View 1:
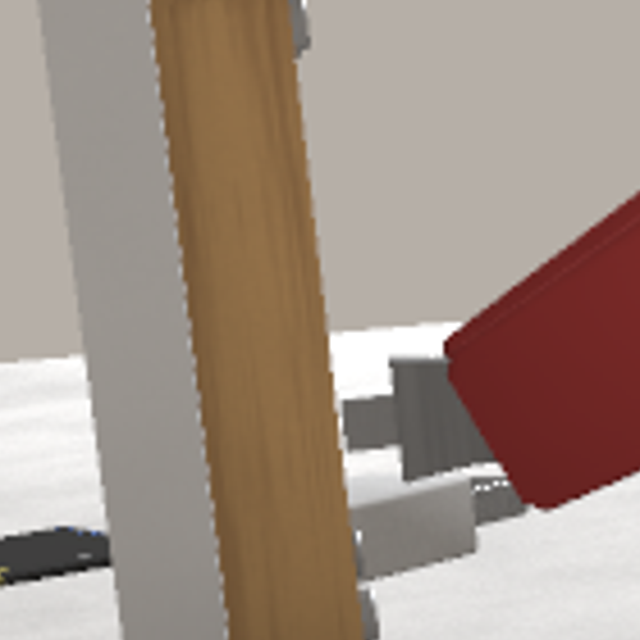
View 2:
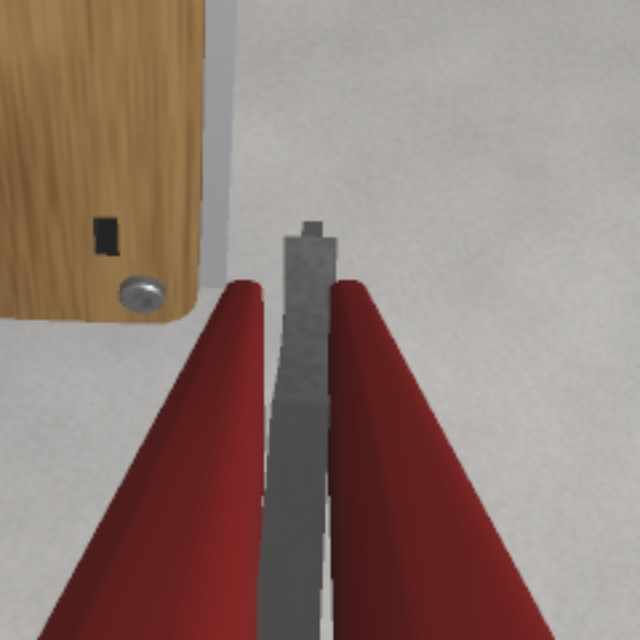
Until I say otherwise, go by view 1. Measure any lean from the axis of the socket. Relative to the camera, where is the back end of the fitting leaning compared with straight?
Toward the camera
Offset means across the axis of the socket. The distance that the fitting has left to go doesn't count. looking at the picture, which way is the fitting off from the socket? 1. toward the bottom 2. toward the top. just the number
2
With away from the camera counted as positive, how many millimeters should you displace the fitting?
-19.1 mm
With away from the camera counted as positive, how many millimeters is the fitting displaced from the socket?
19.1 mm
